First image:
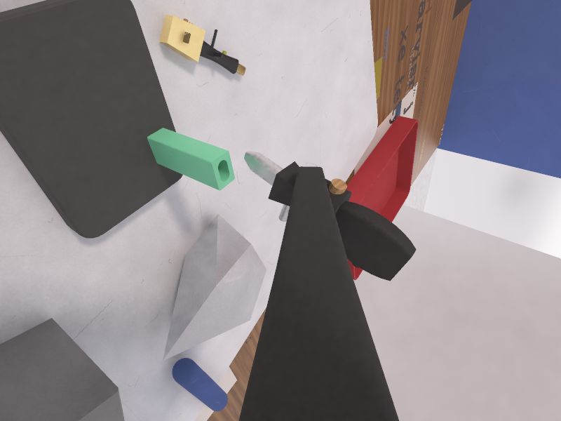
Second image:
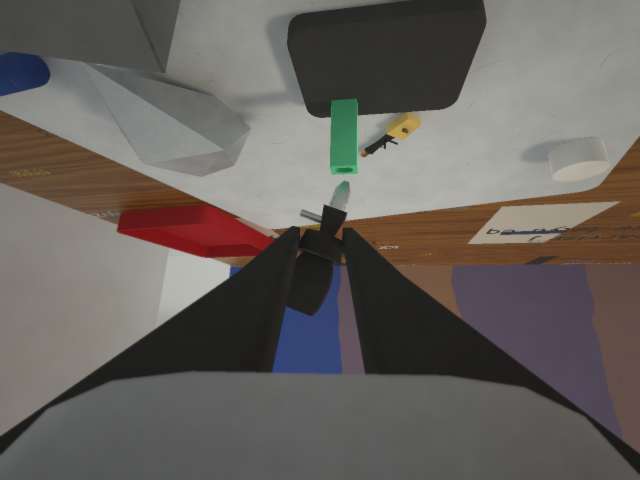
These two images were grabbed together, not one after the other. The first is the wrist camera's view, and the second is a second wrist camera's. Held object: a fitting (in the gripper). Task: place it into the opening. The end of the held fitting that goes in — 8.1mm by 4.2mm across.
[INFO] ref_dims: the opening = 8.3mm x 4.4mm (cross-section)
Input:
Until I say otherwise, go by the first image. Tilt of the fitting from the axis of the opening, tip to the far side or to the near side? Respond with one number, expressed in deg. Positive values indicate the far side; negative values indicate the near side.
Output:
-13

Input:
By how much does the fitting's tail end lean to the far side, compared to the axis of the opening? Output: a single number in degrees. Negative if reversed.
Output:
13

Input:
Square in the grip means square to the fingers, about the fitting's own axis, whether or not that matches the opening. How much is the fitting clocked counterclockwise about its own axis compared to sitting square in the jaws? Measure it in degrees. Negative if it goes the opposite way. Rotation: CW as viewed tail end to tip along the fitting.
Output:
0

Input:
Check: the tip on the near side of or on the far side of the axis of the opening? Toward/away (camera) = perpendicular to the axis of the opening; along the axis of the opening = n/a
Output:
far side

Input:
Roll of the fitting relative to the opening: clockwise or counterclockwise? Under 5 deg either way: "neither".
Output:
clockwise
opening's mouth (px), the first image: [223, 170]
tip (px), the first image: [246, 155]
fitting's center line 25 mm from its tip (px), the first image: [301, 193]
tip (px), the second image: [346, 182]
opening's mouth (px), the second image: [344, 170]
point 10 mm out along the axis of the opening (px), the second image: [343, 190]
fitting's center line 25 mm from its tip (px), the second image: [328, 228]
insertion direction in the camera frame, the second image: [0.03, -0.96, 0.28]
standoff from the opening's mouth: 0.7 mm
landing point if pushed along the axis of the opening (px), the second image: [346, 180]
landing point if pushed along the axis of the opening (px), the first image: [244, 154]
